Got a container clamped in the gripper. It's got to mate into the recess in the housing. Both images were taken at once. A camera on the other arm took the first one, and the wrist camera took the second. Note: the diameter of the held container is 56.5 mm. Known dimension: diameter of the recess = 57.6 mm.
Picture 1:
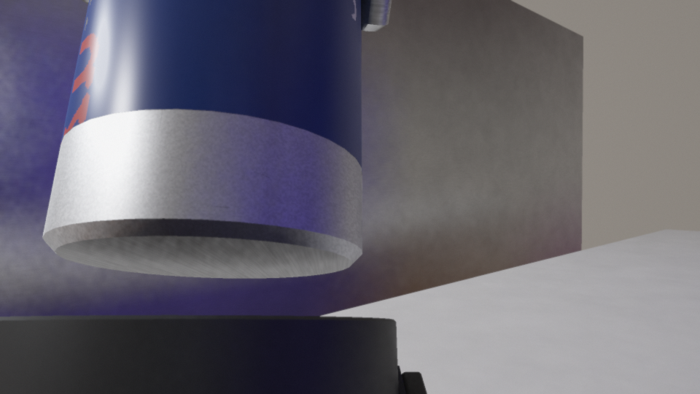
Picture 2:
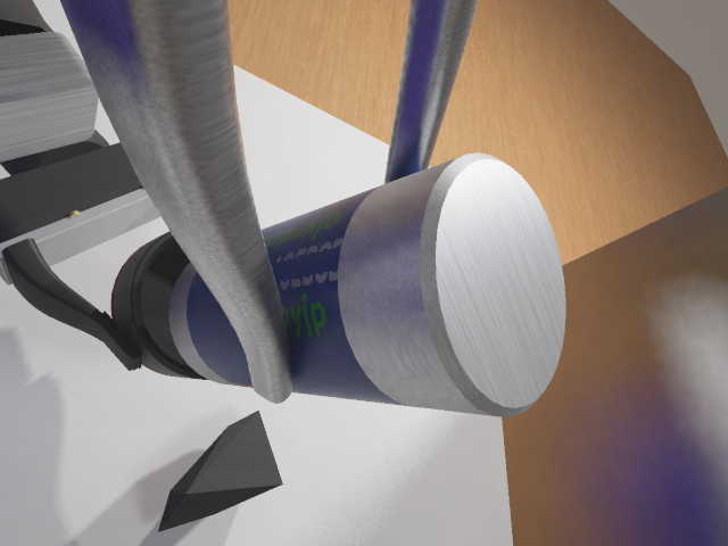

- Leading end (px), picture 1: [215, 263]
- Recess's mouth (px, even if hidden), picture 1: [200, 321]
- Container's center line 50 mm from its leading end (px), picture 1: [234, 39]
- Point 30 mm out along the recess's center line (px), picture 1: [214, 155]
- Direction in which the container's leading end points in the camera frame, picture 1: [0.00, 0.96, -0.29]
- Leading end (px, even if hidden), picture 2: [238, 313]
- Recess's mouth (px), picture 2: [215, 299]
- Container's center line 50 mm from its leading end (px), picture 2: [311, 304]
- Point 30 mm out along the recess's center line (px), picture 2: [251, 292]
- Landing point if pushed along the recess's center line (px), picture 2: [225, 315]
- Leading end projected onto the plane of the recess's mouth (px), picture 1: [211, 322]
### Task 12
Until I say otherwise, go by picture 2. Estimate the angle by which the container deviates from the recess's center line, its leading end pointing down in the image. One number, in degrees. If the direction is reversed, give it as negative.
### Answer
0
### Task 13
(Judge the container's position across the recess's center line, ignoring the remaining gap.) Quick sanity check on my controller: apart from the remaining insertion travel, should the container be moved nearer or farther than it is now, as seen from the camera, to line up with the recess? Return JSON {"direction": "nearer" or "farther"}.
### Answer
{"direction": "nearer"}
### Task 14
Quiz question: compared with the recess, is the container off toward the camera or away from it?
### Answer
Away from it
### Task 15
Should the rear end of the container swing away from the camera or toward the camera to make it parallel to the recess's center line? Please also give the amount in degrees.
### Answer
0°
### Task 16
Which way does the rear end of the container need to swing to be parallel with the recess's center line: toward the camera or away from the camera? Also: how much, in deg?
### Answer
0°
